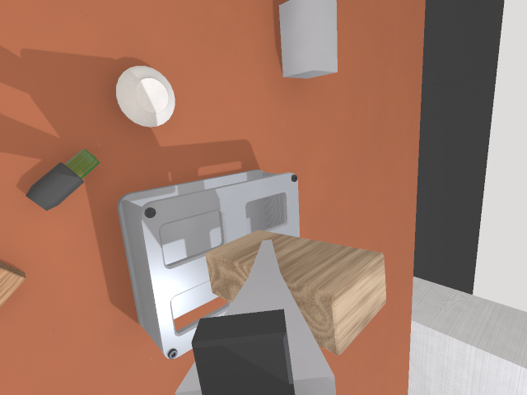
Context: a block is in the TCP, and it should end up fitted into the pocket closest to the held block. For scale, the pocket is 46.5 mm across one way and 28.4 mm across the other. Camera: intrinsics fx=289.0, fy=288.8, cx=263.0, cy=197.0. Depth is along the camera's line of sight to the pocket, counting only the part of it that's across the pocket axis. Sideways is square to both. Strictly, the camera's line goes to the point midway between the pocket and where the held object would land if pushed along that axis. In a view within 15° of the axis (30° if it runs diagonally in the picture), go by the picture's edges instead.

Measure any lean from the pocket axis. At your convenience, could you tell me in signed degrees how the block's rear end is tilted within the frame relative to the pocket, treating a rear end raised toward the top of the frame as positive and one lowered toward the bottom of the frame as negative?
+5.1°

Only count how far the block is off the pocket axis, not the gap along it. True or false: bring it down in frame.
False

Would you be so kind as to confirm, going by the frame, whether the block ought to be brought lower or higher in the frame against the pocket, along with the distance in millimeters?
Higher, 2 mm

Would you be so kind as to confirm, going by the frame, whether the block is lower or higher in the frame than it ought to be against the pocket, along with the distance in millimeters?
Lower, 2 mm

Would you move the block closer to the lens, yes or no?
Yes
